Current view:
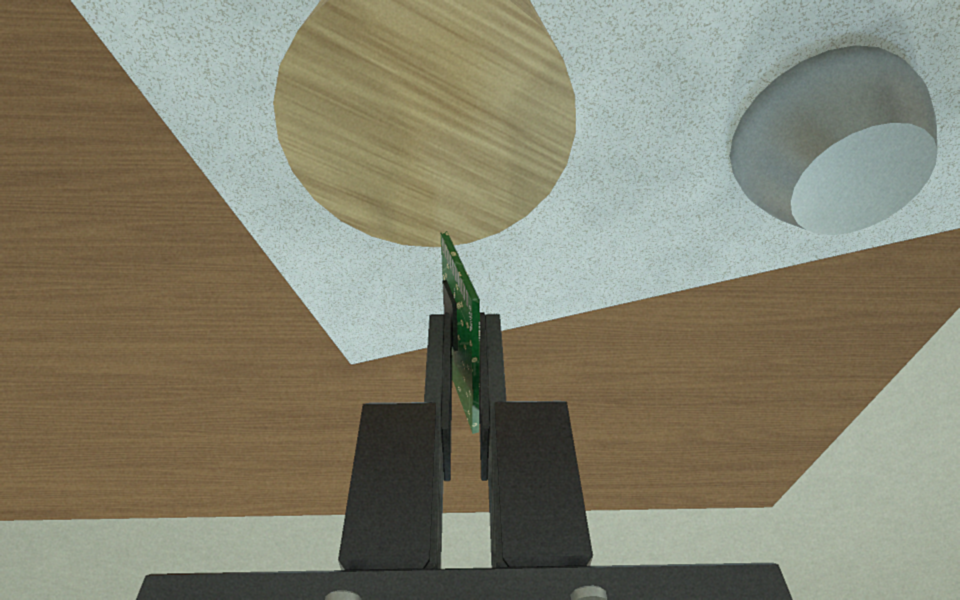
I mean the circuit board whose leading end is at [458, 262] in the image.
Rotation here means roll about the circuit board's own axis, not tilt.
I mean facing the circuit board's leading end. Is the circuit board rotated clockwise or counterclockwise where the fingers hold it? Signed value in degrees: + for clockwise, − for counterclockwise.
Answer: -16
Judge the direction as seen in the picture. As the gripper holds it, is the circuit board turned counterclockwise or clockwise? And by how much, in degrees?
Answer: Counterclockwise, 16 deg
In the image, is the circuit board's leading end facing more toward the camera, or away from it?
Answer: Toward
